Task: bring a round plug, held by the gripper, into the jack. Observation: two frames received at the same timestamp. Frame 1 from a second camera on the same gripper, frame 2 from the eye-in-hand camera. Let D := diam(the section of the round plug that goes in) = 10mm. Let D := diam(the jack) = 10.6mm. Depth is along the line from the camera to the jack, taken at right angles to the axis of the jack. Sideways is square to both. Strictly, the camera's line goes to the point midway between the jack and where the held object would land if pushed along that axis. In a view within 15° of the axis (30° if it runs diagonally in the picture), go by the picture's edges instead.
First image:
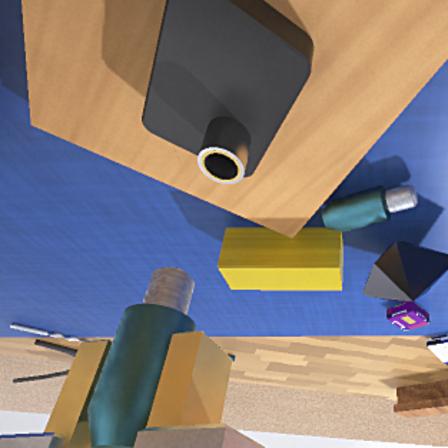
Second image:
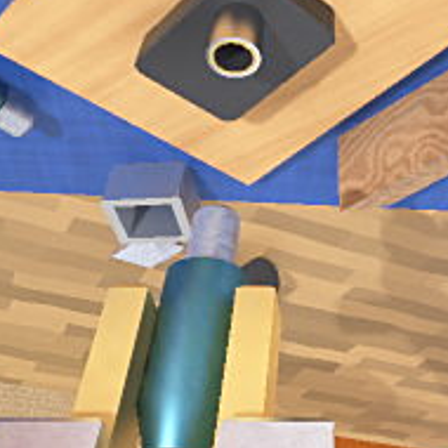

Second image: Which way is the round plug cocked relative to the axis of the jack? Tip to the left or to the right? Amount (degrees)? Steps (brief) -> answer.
Tip at x=218, y=212
30 mm back along its center line: x=191, y=363
If it were straight, that would be at x=195, y=359
The difference has a component of 3.1 px to the left
At about 5.73 px/mm, that's 3.1 / 5.73 = 0.5 mm
Its back end leans asin(0.5 / 30) = 1° that way, so its tip points to the right
Final answer: 1° right
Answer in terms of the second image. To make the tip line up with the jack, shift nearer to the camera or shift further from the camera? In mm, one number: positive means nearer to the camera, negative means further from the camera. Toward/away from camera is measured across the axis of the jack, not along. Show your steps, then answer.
The second image: tip at x=218, y=212, jack at x=233, y=57
The first image: tip at x=175, y=275, jack at x=221, y=166
Let g be the gap along the axis, d the offset away from the second image's camera, and s the offset to the right in the second image
s ≈ 2.6 mm
In the second image it looks 33.2 mm out along the axis: 0.68 g + 0.73 d - 0.01 s = 33.2
In the first image it looks 29.6 mm out along the axis: 0.7 g - 0.65 d + 0.3 s = 29.6
Solving: g = 44.7 mm, d = 3.8 mm
Final answer: 3.8
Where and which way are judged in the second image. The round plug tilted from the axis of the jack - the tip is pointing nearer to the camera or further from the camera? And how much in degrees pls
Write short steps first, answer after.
Tip at x=218, y=212
30 mm back along its center line: x=191, y=363
If it were straight, that would be at x=195, y=359
The difference has a component of 4.3 px further from the camera
At about 2.43 px/mm, that's 4.3 / 2.43 = 1.8 mm
Its back end leans asin(1.8 / 30) = 3° that way, so its tip points nearer to the camera
Final answer: 3° nearer
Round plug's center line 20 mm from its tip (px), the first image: x=154, y=343
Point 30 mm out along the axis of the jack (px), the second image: x=217, y=146
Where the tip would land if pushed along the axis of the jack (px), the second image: x=241, y=68
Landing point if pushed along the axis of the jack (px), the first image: x=209, y=156
